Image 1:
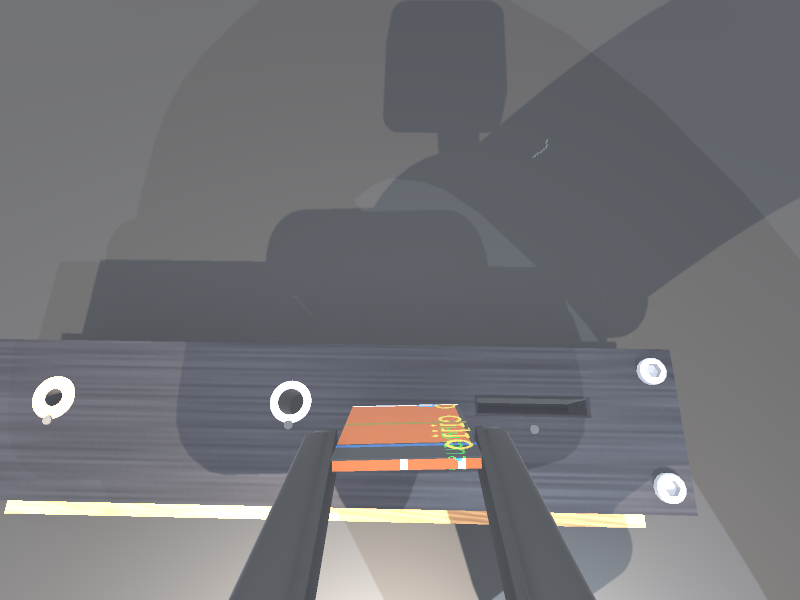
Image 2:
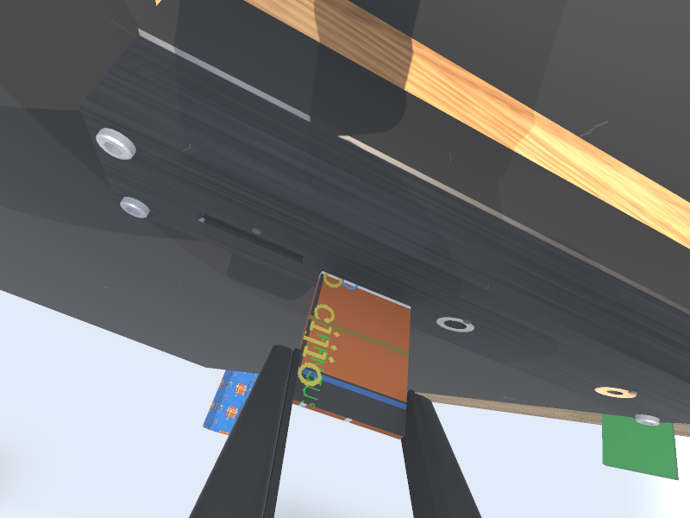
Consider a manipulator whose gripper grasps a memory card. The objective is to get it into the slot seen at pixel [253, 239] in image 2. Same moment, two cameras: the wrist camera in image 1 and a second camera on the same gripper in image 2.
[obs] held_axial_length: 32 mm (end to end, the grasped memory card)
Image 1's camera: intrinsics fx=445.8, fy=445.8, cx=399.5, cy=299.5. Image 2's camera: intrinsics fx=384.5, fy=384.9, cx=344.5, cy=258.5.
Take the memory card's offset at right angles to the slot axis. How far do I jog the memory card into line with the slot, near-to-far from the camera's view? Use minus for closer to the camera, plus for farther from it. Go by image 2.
-2.9 mm

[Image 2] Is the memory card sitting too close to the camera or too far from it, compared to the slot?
Too far

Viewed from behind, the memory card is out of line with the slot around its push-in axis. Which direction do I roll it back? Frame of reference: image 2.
Clockwise

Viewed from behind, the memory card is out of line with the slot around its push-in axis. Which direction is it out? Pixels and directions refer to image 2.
Counterclockwise

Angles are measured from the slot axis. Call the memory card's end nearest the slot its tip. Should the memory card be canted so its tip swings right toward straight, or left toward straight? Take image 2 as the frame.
Right

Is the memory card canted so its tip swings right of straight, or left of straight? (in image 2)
Left

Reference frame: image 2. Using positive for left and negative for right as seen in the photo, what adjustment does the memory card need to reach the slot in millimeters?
+29.4 mm

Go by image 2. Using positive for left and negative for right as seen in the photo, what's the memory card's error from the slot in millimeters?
-29.4 mm

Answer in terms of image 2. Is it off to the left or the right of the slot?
right

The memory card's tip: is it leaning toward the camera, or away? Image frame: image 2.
away

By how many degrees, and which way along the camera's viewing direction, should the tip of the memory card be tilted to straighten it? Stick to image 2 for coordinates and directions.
20° toward the camera

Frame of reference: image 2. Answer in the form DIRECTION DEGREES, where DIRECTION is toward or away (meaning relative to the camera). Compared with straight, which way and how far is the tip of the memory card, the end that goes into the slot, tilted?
away 20
